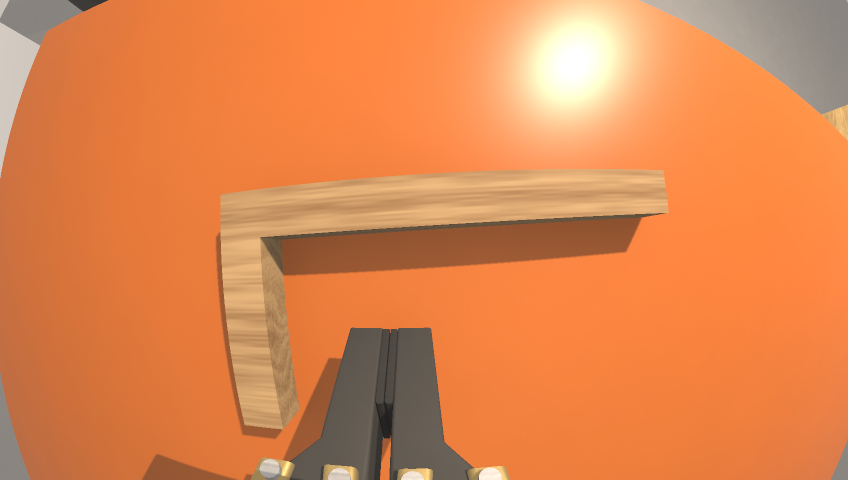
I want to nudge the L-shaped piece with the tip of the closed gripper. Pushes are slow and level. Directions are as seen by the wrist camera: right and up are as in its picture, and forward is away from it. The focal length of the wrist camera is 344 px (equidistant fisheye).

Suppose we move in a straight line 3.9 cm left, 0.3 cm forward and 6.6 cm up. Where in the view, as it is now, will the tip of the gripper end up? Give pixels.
[278, 144]

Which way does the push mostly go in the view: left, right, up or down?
up

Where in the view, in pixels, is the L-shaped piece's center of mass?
[391, 243]

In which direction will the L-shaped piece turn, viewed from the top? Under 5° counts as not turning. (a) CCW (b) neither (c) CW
c
